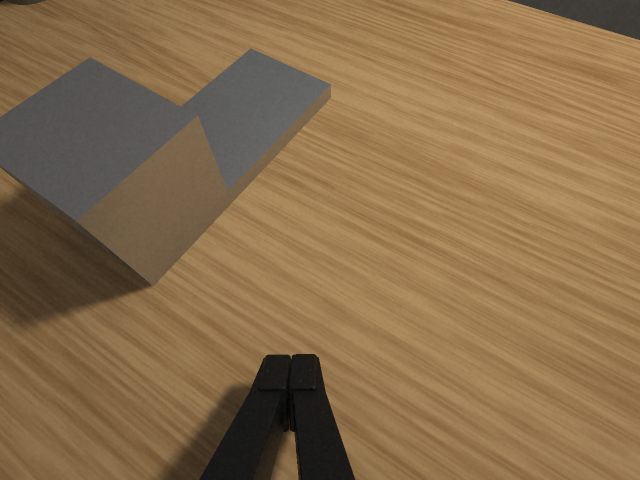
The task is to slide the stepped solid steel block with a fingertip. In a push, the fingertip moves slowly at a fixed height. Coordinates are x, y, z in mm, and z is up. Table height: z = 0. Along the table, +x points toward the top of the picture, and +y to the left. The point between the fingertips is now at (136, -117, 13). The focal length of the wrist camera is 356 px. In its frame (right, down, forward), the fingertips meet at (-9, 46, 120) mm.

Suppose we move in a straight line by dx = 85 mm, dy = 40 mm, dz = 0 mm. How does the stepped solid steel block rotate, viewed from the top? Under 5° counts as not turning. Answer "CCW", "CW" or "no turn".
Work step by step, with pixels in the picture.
The push goes from (292, 374) to (210, 174).
In the picture, it goes mostly up.
The center of mass is at (155, 160). Projected to the push's height, it's at (163, 172).
The push's line passes right of the center of mass.
Pushing up, right of the center of mass, turns it counterclockwise.
Answer: CCW

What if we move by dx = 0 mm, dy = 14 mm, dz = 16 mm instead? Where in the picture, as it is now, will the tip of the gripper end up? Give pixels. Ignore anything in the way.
(240, 367)

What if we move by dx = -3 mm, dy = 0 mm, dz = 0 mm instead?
(291, 384)

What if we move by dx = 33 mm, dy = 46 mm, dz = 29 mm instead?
(142, 249)

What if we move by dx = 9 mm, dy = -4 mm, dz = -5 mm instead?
(304, 350)
